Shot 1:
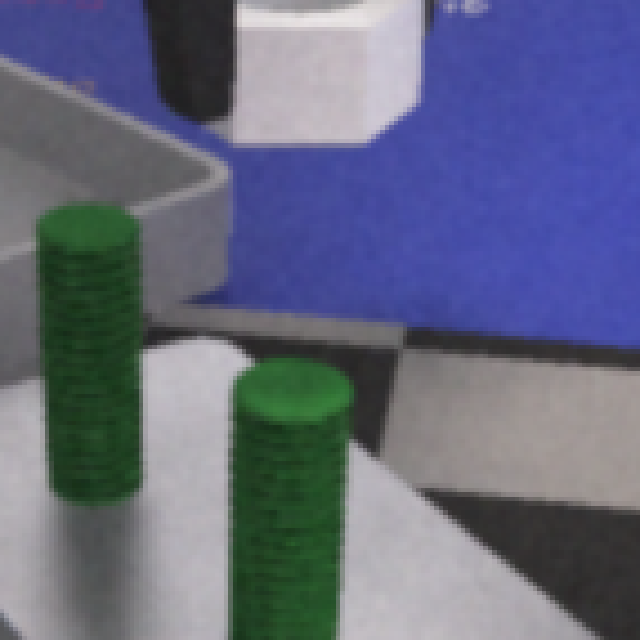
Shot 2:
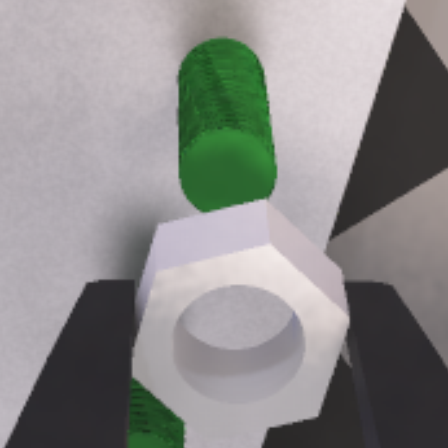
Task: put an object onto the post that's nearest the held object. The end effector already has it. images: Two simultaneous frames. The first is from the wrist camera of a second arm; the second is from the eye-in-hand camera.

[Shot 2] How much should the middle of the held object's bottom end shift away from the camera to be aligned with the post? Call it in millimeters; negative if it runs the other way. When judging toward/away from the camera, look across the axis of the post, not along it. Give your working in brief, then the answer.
Shot 2: leading end at (234, 293), post at (227, 175)
Shot 1: leading end at (293, 105), post at (291, 385)
Let g be the gap along the axis, d the offset away from shot 2's camera, and s the offset to the right in shot 2
s ≈ -0.1 mm
In shot 2 it looks 11.9 mm out along the axis: 0.4 g + 0.92 d = 11.9
In shot 1 it looks 24.6 mm out along the axis: 0.87 g + 0.3 d - 0.39 s = 24.6
Solving: g = 28.0 mm, d = 0.8 mm
Answer: -0.8
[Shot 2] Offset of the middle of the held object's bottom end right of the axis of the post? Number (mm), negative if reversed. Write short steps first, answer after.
Leading end at (234, 293), post at (227, 175)
Gap along the axis ≈ 27.8 mm
Pushed straight on, it lands at (227, 182)
Its miss has a component of 0.8 px left
Scale that way ≈ 8.5 px/mm
Offset = 0.8 / 8.5 = 0.1 mm
Answer: -0.1
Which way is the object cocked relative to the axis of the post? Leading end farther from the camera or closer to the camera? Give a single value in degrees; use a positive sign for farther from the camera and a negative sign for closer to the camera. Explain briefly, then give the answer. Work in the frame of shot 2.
If it were straight, the object would be seen about 27° from end-on
It's seen about 29° from end-on
Its rear end leans 29 - 27 = 2° farther from the camera, so its leading end points closer to the camera
Answer: -2
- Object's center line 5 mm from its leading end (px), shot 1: (293, 50)
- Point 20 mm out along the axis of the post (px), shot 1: (298, 191)
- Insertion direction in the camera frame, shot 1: [-0.05, 0.83, 0.56]
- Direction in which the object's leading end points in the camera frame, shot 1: [-0.03, 0.83, 0.55]
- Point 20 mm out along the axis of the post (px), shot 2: (232, 250)
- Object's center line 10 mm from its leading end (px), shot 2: (238, 344)
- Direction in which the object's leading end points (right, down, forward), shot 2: [0.00, -0.30, 0.95]
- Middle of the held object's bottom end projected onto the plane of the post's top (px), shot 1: (284, 381)
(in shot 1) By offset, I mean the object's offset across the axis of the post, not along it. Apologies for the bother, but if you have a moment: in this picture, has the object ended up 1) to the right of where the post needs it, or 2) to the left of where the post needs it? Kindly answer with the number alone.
2
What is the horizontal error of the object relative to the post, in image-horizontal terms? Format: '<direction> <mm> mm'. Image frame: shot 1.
left 0.7 mm
